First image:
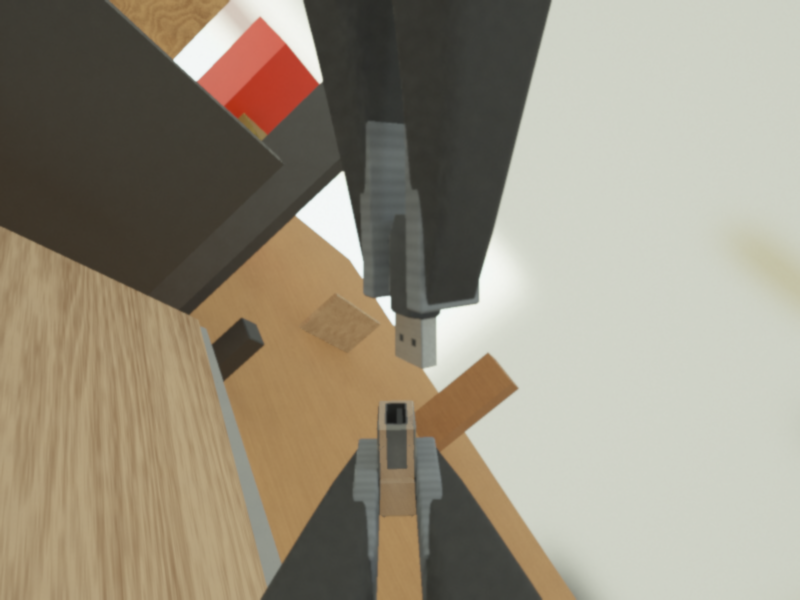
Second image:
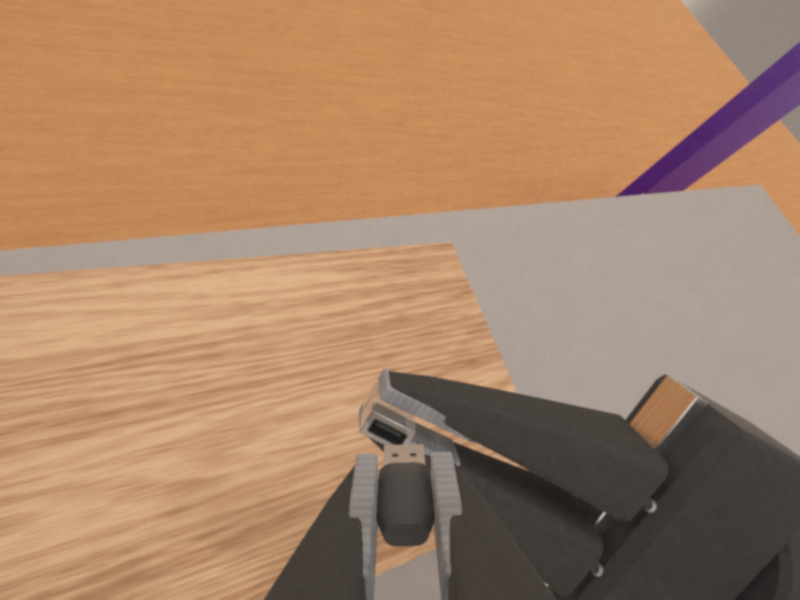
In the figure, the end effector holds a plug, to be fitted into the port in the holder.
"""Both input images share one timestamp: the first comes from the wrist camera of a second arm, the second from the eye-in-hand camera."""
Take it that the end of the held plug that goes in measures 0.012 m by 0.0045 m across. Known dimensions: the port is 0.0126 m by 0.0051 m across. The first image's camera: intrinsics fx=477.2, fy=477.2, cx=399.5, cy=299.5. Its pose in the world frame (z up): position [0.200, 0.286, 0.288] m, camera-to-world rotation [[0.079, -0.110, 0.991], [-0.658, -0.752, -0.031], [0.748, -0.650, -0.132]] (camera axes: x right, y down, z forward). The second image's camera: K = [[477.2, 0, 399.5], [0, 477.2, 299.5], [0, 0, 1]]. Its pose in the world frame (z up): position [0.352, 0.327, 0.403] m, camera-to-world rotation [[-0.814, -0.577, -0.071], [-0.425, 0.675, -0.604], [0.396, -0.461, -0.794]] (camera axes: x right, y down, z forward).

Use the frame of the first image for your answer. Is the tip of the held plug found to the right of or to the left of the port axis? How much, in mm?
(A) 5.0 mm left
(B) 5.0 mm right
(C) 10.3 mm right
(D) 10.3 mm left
B
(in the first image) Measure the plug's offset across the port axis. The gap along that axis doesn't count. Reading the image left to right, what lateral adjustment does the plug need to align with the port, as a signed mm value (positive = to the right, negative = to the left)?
-5.0 mm
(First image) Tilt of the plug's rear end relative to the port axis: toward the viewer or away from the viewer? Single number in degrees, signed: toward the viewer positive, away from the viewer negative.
0
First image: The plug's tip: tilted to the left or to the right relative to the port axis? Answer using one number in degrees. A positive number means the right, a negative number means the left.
0
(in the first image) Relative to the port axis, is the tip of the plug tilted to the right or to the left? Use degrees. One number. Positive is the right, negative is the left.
0
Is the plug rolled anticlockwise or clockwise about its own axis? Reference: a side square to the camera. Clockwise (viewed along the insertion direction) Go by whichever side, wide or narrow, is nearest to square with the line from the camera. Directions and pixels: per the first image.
anticlockwise
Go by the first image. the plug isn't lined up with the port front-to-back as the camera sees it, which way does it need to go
back, away from the camera
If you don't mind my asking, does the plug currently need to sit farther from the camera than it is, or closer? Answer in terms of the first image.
farther
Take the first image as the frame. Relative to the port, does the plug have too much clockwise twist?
No.
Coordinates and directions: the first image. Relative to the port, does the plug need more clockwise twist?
Yes.
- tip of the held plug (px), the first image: (415, 361)
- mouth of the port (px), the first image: (396, 413)
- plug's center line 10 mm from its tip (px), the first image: (415, 321)
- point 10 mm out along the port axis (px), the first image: (395, 376)
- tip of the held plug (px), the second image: (404, 450)
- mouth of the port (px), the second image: (387, 432)
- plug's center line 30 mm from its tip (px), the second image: (405, 519)
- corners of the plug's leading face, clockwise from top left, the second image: (384, 444), (423, 443), (423, 456), (384, 457)
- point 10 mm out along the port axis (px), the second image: (386, 449)
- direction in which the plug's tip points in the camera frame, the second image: [-0.01, -0.26, 0.97]
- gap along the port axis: 14.9 mm
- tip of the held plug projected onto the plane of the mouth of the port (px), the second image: (403, 425)
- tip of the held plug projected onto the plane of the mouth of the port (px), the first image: (416, 418)
